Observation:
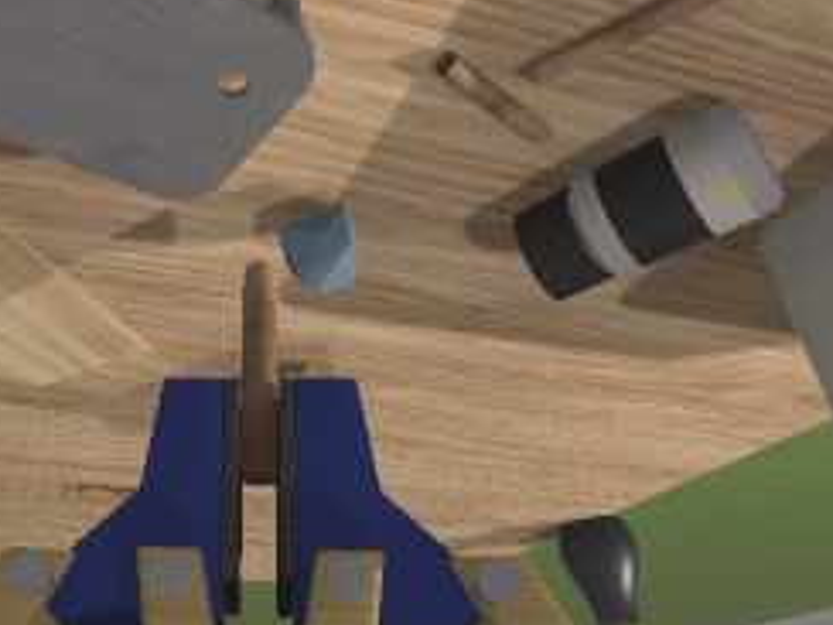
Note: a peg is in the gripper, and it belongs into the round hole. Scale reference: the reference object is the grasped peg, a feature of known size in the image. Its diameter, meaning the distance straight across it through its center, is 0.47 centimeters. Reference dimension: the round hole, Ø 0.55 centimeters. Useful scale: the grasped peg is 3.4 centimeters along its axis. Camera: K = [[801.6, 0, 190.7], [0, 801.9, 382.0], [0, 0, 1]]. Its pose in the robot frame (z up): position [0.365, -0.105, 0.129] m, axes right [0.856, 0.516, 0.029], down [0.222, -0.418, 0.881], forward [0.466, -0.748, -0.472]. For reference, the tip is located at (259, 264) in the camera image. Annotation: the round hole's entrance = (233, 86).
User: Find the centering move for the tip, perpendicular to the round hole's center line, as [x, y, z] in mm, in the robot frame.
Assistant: [-0.3, -2.7, 0.0]
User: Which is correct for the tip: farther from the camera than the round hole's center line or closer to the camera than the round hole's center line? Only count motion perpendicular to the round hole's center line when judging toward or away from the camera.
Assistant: Closer
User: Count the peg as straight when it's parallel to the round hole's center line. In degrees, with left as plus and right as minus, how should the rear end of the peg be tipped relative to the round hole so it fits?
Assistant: -4°
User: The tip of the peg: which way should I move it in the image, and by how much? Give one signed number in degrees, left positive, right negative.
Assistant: 4°
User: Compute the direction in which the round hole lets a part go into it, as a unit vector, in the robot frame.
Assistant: [0.00, 0.00, -1.00]
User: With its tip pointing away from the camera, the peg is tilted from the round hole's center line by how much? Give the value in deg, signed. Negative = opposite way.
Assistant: 1
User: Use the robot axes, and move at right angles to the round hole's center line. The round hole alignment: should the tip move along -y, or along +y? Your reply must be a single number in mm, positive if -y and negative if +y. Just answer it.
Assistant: 3
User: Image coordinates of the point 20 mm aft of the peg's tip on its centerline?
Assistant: (259, 383)
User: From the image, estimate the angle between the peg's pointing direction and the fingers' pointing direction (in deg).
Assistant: 0
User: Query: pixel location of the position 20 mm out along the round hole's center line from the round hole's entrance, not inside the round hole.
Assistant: (240, 174)
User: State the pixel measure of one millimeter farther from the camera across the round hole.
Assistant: 4.6
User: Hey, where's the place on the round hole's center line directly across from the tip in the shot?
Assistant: (247, 273)
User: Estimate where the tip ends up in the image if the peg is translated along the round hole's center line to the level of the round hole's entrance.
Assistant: (243, 75)
